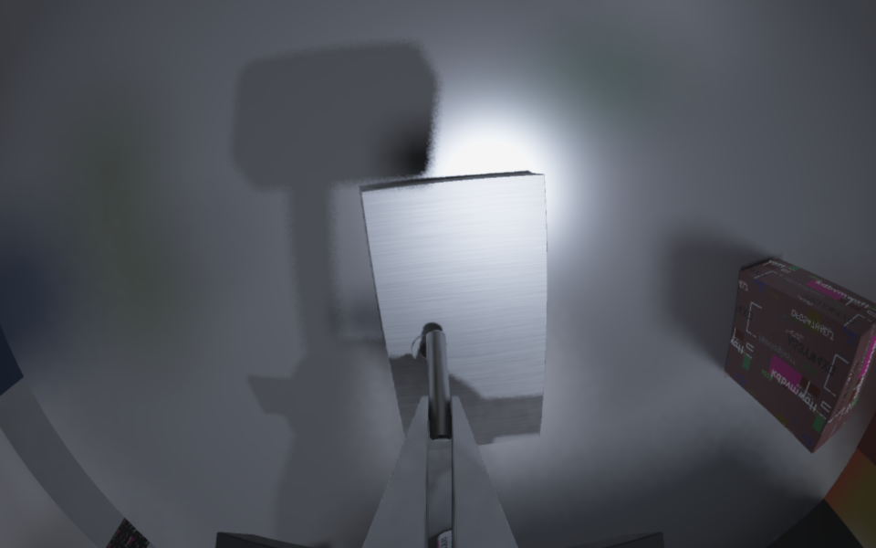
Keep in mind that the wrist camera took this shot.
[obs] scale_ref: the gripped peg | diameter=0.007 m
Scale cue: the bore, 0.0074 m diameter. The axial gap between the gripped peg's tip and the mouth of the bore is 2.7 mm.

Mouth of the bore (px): [430, 350]
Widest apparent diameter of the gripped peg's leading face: 14 px
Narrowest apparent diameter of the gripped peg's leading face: 7 px
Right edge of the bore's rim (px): [440, 350]
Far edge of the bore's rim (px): [430, 359]
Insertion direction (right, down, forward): [-0.03, -0.32, 0.95]
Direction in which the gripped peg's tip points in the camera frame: [-0.05, -0.79, 0.61]
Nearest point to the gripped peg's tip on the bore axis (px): [430, 354]
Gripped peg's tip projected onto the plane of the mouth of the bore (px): [435, 329]
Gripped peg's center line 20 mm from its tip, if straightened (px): [437, 363]
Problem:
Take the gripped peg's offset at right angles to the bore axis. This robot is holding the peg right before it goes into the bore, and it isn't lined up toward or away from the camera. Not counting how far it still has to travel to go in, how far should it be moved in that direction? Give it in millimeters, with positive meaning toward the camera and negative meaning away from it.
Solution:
-8.6 mm
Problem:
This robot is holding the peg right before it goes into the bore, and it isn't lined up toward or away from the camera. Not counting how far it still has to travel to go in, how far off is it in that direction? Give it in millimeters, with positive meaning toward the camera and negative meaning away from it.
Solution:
+8.6 mm
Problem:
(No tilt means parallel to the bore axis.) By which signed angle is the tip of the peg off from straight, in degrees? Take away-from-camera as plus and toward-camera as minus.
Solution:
-34°
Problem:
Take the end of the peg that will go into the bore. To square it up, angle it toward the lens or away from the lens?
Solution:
Away from the lens
